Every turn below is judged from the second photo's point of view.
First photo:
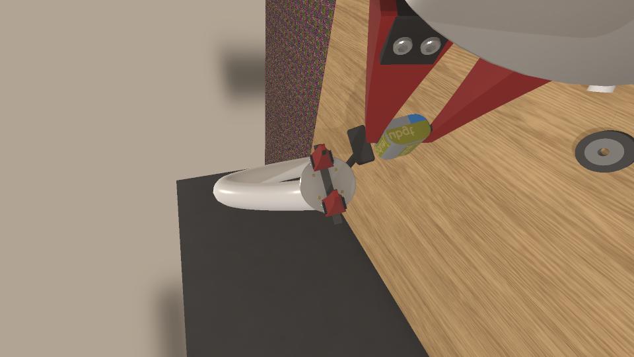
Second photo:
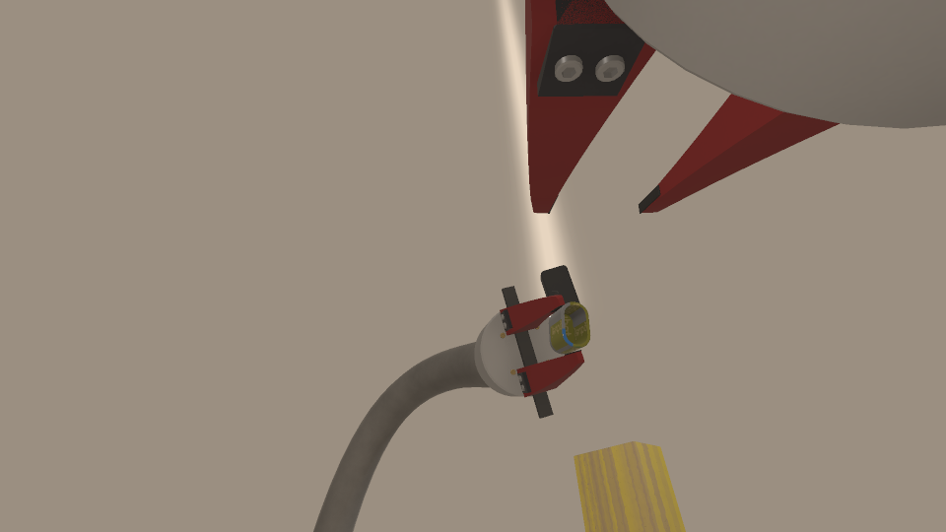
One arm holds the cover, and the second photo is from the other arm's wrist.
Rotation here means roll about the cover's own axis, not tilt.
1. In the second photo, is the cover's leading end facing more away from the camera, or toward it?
Toward
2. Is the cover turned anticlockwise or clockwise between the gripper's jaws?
Clockwise
